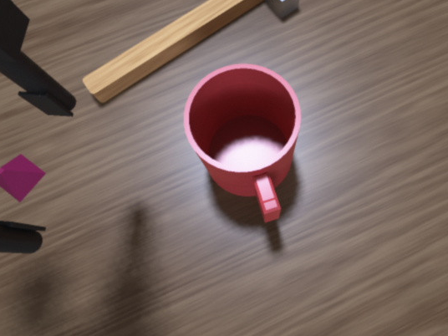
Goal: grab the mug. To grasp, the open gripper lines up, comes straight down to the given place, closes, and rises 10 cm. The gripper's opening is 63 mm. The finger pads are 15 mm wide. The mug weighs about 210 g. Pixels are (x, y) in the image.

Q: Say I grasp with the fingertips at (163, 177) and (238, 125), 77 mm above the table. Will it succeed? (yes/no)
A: yes
